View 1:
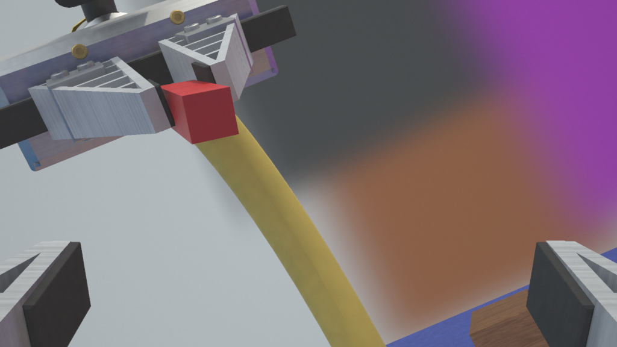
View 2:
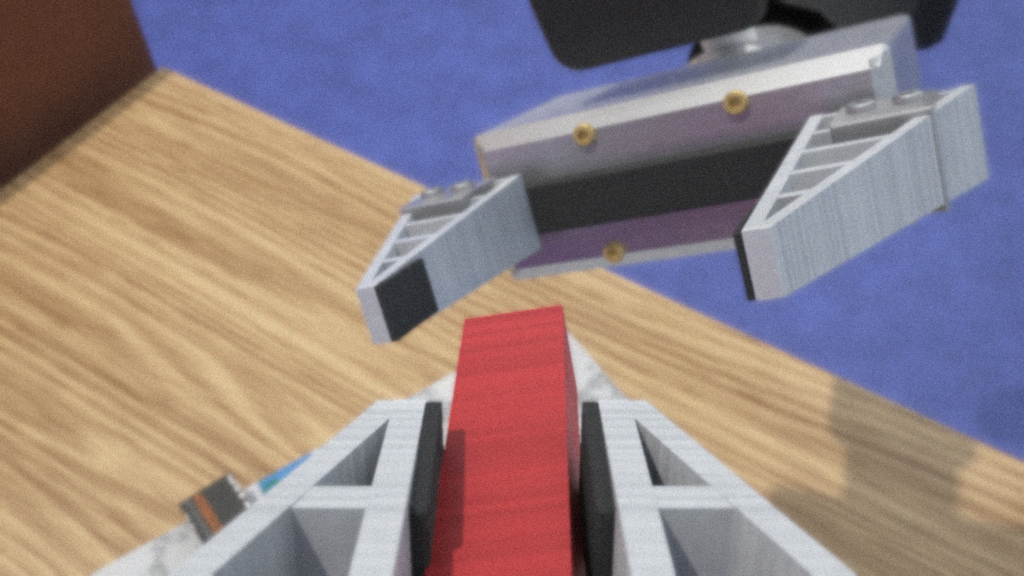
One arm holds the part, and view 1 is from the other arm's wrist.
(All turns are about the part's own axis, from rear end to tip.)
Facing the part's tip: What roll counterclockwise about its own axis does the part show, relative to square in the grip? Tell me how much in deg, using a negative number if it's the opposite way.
-10
